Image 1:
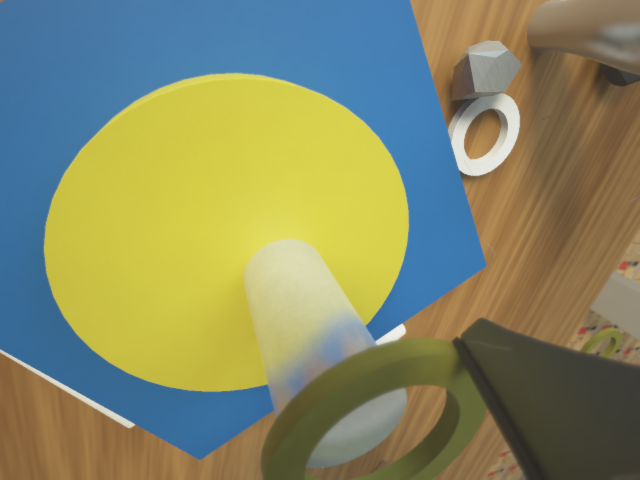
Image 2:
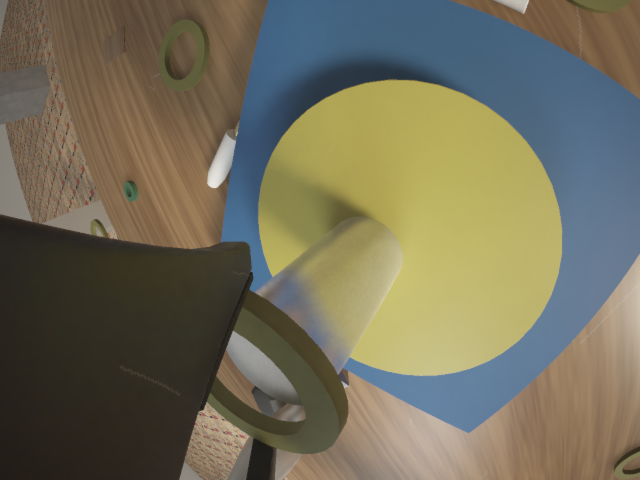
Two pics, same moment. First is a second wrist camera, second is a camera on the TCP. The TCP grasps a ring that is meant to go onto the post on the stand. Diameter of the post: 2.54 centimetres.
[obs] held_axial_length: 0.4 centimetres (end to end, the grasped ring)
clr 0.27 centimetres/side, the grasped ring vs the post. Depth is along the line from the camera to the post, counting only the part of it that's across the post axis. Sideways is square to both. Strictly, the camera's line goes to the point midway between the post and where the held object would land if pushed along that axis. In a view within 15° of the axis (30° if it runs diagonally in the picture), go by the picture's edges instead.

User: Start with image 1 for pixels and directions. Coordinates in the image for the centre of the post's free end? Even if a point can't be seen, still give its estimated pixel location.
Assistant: (348, 423)
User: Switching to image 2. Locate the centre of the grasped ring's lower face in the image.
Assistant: (250, 370)
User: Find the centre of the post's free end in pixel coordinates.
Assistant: (270, 361)
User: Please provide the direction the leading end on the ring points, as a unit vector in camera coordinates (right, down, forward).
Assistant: [0.46, -0.37, 0.81]
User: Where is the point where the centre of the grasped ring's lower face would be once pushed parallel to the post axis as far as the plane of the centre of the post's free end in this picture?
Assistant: (256, 364)
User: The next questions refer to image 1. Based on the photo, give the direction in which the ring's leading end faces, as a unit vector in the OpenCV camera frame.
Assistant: [-0.33, -0.44, 0.83]
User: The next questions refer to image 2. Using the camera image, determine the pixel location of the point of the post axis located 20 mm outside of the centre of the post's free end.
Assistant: (203, 431)
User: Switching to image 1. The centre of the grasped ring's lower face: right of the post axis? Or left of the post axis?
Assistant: Right
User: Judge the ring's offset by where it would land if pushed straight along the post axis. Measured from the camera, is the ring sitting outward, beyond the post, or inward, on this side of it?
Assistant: Outward
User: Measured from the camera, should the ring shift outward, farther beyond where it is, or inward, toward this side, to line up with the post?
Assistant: Inward
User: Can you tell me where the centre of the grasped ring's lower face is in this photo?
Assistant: (376, 427)
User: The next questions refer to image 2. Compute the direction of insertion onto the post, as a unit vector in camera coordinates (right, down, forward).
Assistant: [0.46, -0.37, 0.81]
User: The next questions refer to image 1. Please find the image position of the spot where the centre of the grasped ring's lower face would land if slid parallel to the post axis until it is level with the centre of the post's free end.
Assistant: (371, 417)
